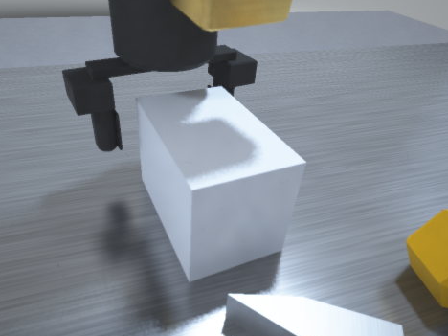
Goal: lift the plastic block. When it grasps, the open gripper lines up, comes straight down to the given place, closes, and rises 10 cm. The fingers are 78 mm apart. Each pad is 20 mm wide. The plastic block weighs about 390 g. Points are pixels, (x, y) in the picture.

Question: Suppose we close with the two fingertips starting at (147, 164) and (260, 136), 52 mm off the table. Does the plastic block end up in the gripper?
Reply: Yes.
